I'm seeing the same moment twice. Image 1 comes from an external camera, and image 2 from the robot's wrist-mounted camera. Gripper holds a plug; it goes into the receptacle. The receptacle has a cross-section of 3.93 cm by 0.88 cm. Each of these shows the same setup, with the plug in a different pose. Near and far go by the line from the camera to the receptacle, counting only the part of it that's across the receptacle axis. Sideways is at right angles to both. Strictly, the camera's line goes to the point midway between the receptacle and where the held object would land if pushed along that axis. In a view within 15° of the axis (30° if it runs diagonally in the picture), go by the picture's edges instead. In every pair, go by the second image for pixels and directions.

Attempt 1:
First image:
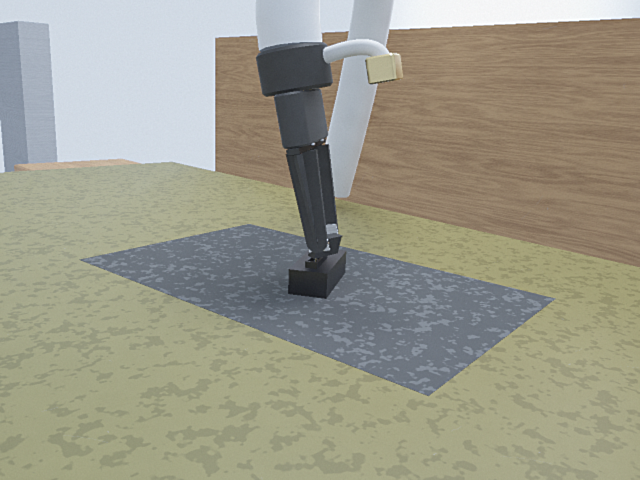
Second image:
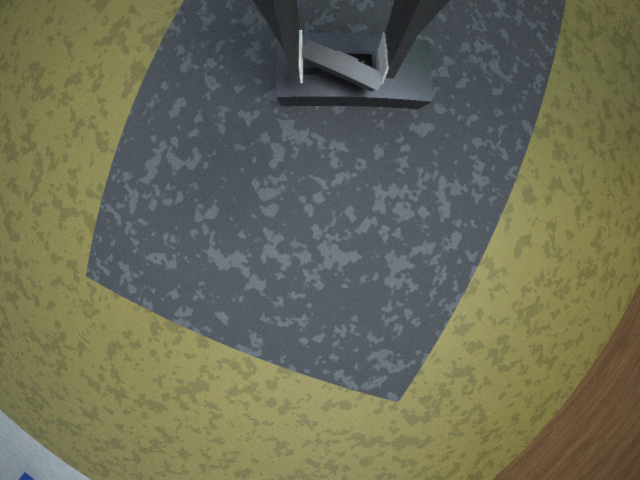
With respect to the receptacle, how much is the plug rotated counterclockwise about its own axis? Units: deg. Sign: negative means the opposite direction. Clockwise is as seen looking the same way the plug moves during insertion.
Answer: -25
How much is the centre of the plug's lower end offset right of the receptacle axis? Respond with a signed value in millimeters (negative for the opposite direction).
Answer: 4
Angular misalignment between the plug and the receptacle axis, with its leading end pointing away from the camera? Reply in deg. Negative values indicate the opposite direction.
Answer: 11
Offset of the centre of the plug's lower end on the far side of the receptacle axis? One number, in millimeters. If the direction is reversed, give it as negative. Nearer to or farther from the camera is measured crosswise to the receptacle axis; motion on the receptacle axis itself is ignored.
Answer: -5

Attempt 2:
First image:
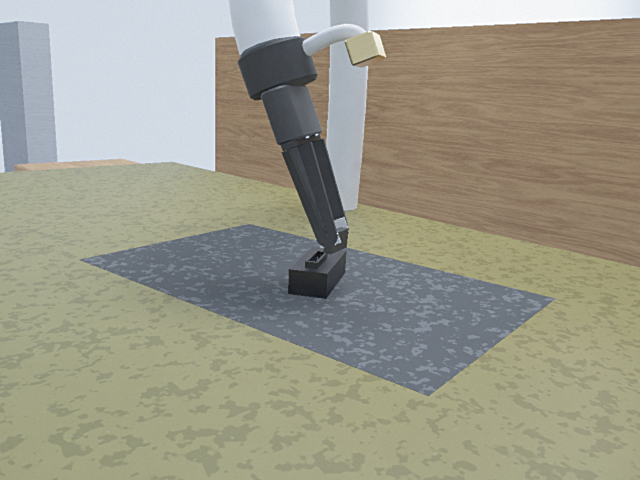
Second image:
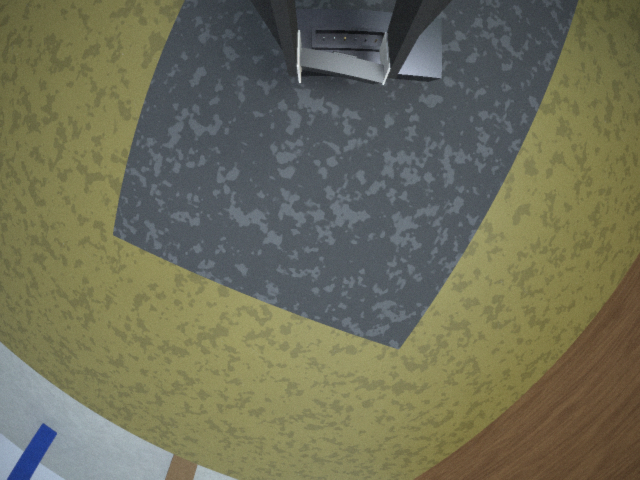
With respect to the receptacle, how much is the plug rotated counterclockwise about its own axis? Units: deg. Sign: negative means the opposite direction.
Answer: -11
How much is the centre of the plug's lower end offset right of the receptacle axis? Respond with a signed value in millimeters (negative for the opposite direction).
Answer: -7
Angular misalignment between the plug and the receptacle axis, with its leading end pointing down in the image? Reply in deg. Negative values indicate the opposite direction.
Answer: -2
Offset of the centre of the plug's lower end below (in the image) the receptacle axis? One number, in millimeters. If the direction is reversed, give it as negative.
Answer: 21

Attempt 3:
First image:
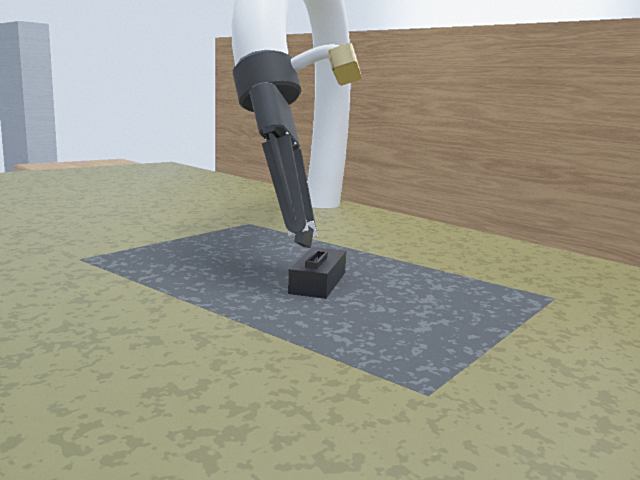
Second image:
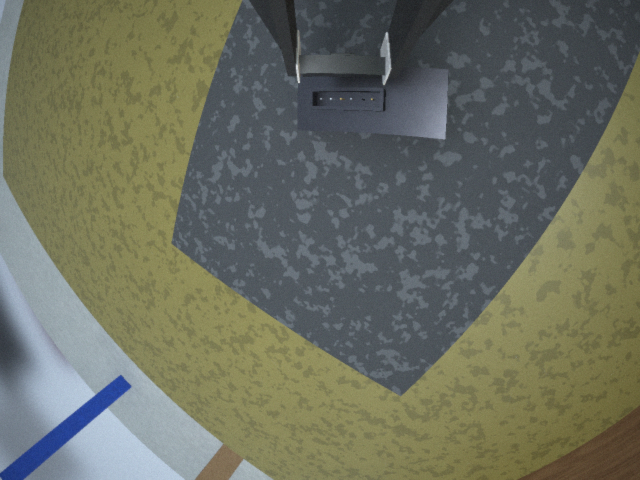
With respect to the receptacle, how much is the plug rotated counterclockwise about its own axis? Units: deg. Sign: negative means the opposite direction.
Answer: 0
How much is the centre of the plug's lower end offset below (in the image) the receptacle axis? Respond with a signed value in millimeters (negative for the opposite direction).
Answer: -15
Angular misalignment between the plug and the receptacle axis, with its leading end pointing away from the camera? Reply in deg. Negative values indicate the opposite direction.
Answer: 21

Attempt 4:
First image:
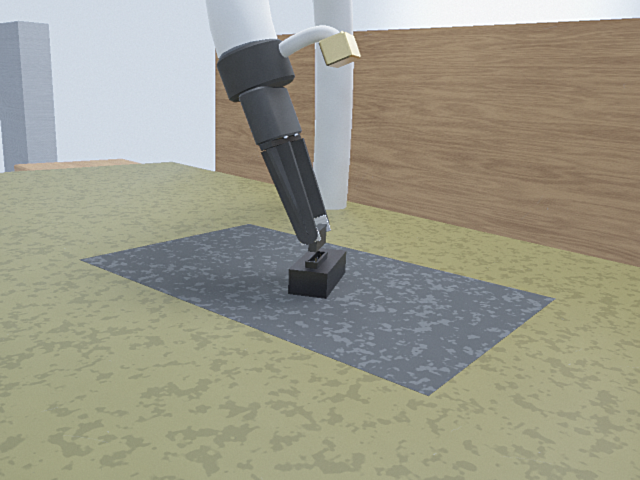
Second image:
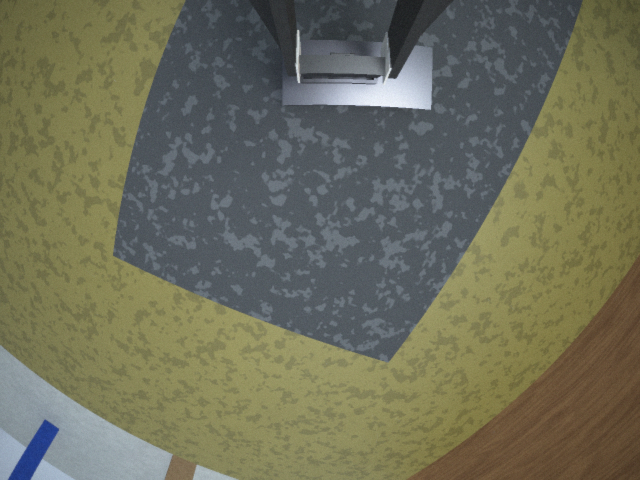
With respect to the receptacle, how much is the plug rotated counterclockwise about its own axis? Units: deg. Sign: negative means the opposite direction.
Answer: 0
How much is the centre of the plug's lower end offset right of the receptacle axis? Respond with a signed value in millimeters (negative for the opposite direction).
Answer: 0
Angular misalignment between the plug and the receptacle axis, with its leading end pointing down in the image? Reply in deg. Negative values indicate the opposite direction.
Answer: 0
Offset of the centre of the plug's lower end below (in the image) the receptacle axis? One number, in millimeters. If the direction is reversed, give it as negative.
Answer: 0

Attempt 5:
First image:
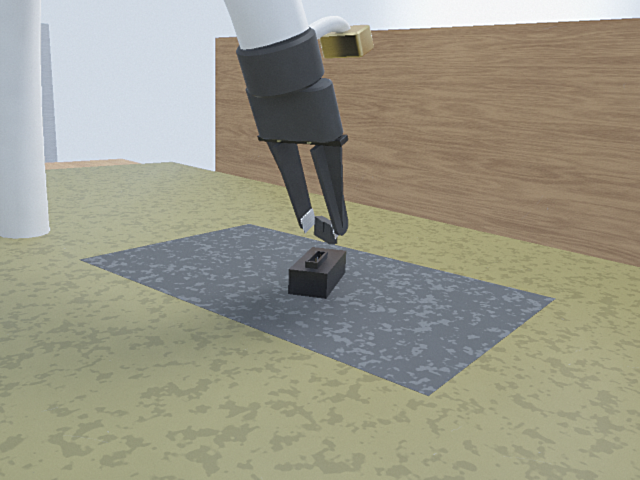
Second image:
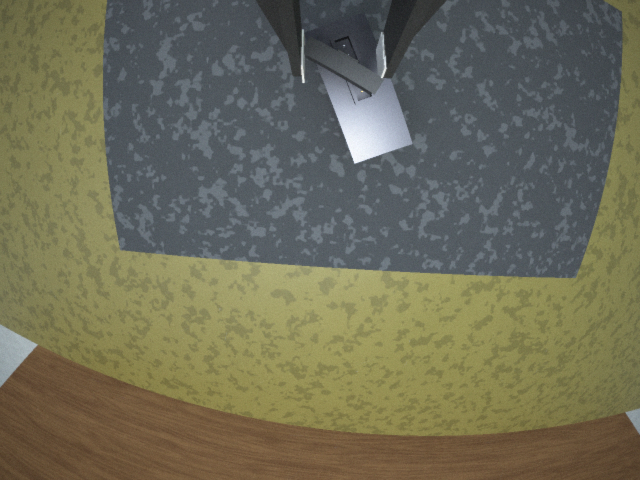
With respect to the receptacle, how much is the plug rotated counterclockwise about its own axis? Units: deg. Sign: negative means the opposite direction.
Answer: 38
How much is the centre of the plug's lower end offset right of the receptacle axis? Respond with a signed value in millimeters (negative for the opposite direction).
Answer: -7
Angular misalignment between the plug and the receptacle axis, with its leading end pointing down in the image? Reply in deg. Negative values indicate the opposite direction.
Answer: 0
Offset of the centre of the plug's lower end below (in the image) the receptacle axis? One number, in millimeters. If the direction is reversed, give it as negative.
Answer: 3
